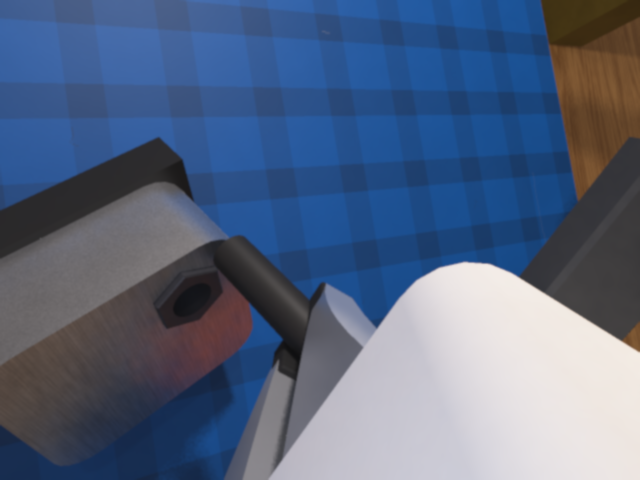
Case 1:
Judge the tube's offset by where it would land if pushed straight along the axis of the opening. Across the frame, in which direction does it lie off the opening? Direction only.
right

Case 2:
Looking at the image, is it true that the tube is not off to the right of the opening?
No

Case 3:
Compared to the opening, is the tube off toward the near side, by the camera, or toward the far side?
Toward the near side, 6 mm.

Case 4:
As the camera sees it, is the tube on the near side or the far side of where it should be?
the near side

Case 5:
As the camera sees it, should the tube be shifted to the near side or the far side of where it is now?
the far side
